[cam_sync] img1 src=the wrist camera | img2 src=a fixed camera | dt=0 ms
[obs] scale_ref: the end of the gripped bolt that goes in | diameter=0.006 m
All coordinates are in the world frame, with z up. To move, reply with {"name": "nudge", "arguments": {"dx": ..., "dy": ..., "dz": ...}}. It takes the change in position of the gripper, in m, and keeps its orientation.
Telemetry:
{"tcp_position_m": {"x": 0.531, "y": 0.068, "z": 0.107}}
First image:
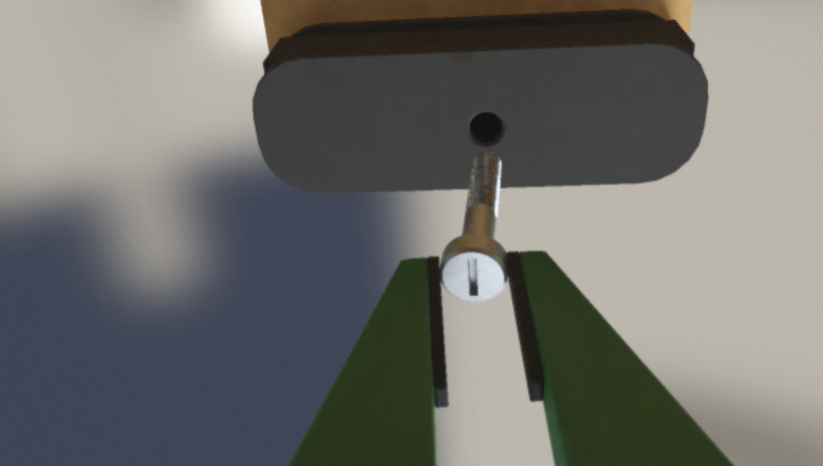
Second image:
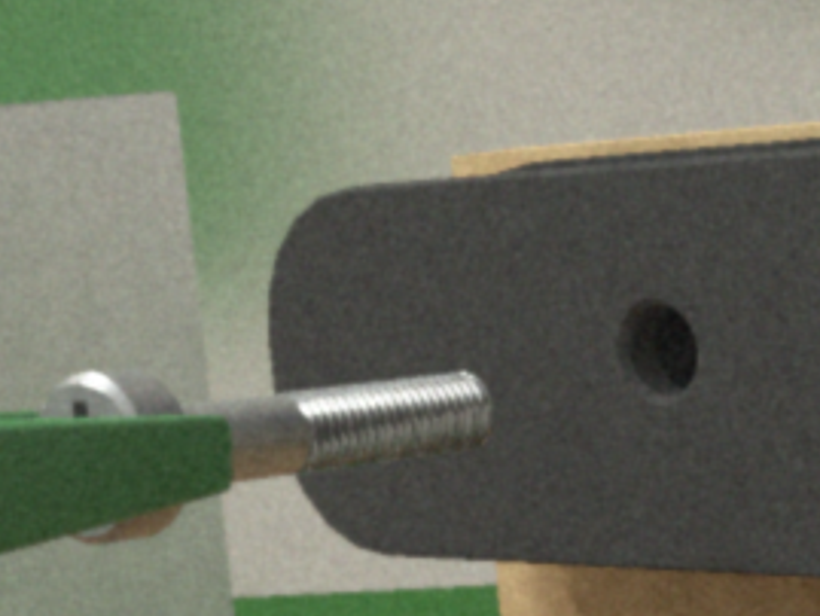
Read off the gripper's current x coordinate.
0.531
